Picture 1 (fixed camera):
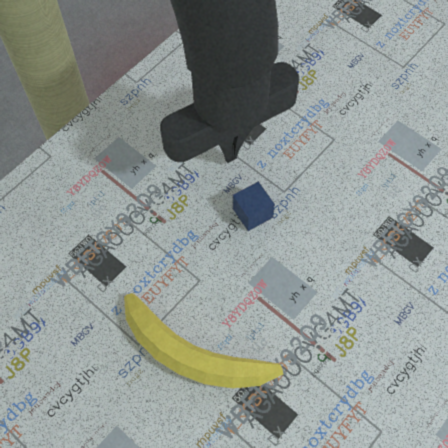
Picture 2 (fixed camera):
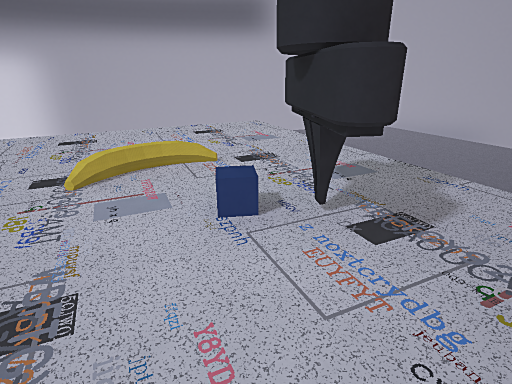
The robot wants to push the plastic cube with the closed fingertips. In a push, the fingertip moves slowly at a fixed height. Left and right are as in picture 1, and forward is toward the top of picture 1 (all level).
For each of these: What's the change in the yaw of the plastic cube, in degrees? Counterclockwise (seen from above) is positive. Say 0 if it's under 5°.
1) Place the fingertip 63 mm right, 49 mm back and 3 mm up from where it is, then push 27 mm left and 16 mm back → -28
